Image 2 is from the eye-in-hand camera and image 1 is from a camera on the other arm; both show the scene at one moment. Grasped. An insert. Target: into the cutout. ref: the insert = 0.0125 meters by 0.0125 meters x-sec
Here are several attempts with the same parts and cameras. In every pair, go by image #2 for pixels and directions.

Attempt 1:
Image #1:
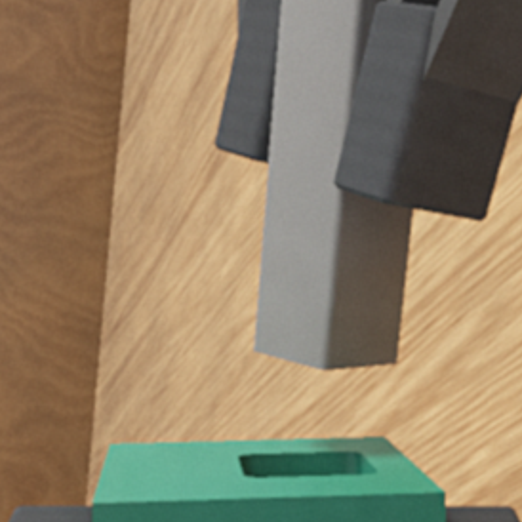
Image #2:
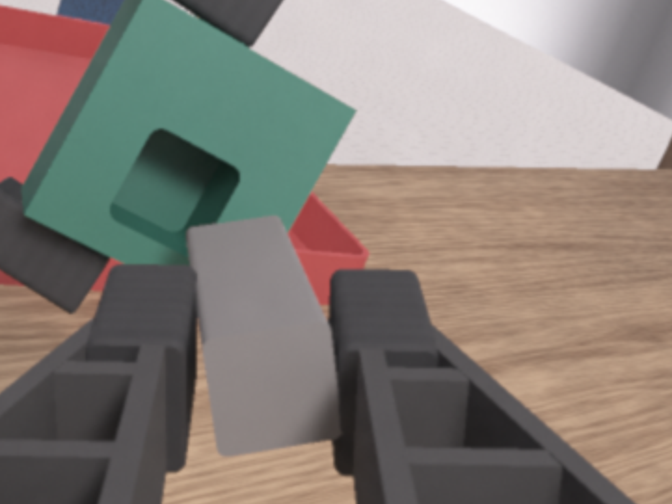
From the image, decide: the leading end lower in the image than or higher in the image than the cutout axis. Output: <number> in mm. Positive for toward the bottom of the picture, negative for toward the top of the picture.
7.9
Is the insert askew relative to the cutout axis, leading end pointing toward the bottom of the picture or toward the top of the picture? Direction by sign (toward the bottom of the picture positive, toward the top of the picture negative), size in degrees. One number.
-2
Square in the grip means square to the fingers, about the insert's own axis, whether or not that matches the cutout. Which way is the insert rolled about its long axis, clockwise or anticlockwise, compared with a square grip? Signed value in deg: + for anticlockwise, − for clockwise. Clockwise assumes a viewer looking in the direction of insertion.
8
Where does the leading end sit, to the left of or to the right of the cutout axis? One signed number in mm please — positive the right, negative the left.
6.5
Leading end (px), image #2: x=239, y=267

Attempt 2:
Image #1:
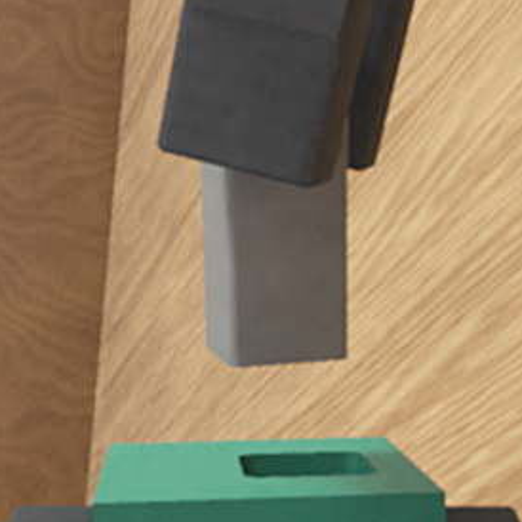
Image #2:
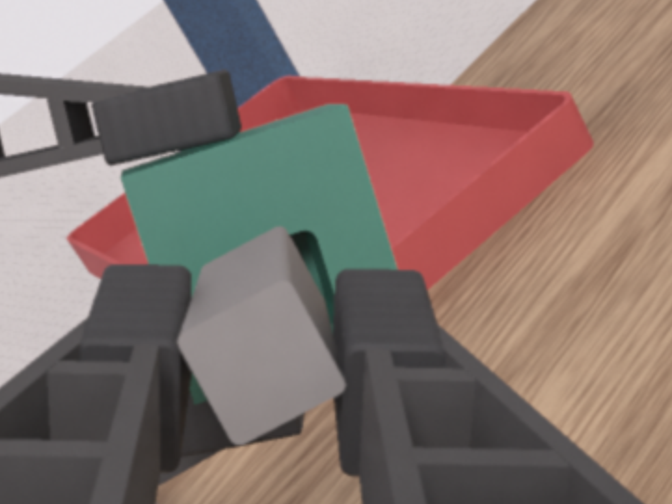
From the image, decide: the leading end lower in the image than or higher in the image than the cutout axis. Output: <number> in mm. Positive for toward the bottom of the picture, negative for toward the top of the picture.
-2.4
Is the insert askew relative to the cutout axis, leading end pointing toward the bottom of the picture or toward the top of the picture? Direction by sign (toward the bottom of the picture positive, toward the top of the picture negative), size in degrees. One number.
-1
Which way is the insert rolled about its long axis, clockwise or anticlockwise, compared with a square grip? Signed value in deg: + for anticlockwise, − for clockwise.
29
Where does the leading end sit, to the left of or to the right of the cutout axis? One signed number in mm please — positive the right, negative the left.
-3.8
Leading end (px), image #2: x=263, y=287

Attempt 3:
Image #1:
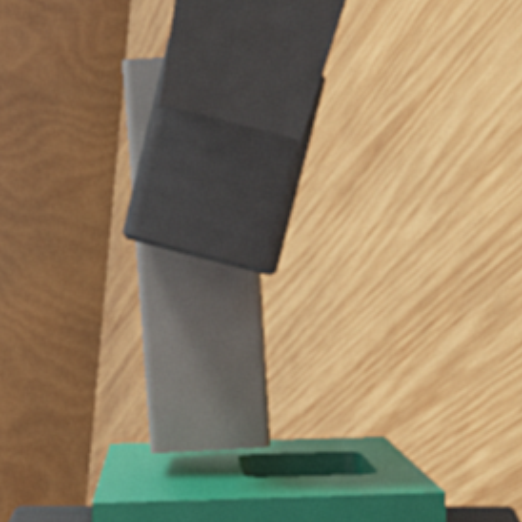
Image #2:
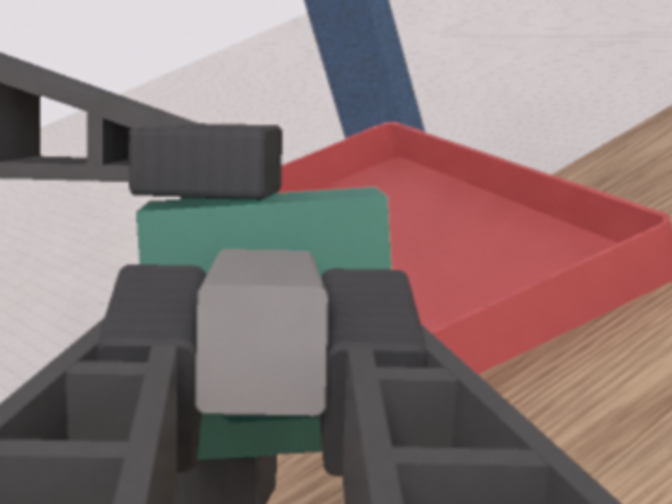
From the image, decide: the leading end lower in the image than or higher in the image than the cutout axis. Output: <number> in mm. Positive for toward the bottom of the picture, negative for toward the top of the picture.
-10.1
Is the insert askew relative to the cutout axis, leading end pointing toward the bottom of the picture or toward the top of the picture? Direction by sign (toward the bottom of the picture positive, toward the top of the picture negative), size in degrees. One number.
2
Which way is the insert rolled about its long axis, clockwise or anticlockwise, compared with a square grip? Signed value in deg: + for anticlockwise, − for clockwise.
0
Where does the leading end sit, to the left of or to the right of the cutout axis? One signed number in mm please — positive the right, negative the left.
-0.8
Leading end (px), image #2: x=264, y=297

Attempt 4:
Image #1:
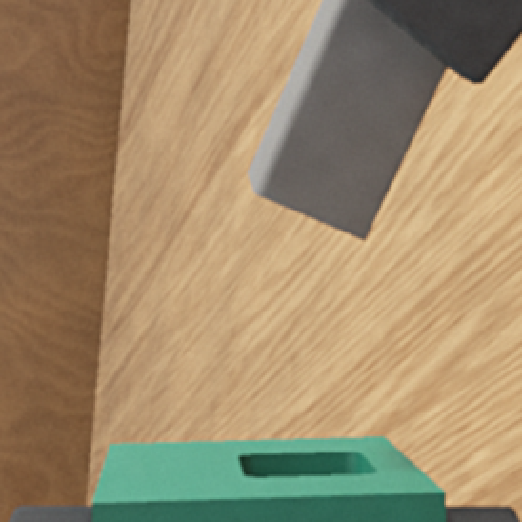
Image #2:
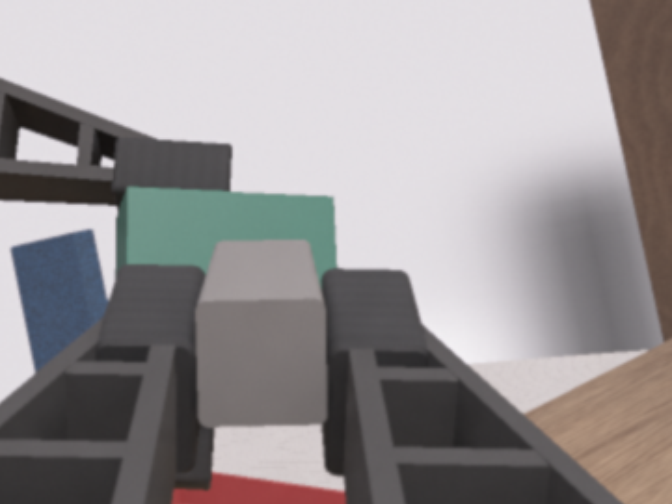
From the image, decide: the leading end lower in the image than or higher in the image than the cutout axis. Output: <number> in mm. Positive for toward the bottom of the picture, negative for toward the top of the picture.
0.1
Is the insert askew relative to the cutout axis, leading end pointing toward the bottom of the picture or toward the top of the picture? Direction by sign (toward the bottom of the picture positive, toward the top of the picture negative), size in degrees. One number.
-24
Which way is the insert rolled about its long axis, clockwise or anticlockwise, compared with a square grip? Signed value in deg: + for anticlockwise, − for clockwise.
2
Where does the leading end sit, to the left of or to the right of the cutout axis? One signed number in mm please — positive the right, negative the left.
-1.9
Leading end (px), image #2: x=263, y=287

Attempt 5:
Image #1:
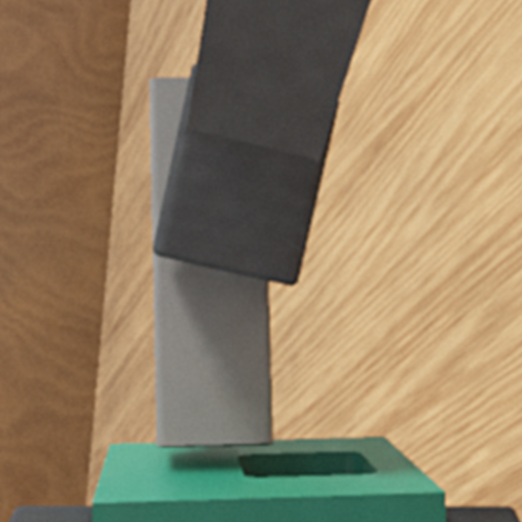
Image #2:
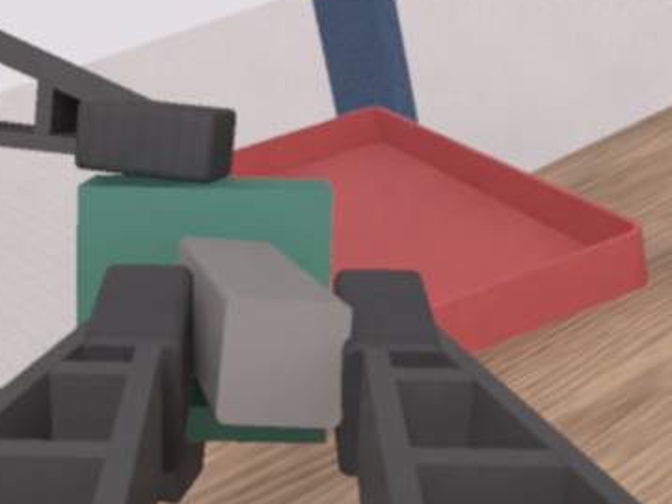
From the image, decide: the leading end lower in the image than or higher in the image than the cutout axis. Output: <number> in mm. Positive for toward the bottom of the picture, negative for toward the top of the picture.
-9.5
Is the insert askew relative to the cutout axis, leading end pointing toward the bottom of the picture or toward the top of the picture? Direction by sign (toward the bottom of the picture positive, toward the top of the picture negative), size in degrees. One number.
0
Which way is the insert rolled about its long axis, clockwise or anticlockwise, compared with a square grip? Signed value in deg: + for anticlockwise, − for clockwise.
-5
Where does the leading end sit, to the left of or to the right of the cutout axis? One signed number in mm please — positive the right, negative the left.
3.0
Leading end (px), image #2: x=223, y=286
